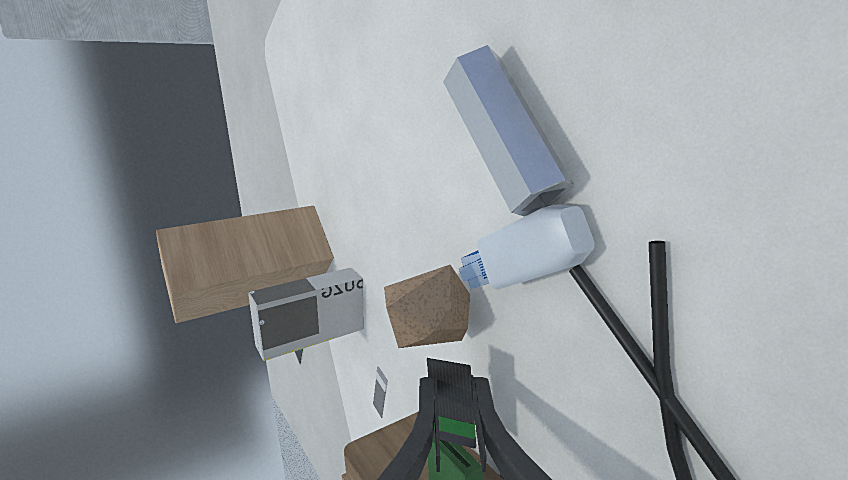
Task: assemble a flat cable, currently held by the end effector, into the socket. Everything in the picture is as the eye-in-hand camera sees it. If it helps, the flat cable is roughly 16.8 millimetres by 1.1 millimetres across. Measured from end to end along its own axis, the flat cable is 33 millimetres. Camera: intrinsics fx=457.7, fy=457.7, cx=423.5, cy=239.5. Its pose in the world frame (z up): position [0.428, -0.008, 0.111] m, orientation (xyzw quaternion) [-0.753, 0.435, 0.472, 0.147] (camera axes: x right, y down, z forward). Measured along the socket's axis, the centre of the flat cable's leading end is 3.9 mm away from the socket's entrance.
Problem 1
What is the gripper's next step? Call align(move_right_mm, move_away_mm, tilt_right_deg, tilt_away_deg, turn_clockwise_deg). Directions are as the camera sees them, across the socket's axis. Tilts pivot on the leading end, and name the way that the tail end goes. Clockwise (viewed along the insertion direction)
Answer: align(-0.2, 0.1, 3, -4, 30)
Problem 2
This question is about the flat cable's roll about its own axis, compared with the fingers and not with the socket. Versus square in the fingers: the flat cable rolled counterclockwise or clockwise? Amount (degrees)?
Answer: 27 deg clockwise
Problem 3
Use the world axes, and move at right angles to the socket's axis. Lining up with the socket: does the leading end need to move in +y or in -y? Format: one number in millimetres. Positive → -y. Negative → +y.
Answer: -0.2
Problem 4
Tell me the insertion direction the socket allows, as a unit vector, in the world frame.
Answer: [-0.92, -0.38, 0.00]
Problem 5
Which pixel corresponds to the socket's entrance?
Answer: (454, 450)
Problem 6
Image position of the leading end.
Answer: (454, 442)
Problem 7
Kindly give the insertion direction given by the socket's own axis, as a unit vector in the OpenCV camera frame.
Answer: [0.03, 0.95, 0.30]
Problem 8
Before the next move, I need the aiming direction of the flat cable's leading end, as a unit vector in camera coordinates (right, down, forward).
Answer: [0.08, 0.97, 0.23]
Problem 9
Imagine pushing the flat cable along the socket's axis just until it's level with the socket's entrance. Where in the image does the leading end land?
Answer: (454, 451)
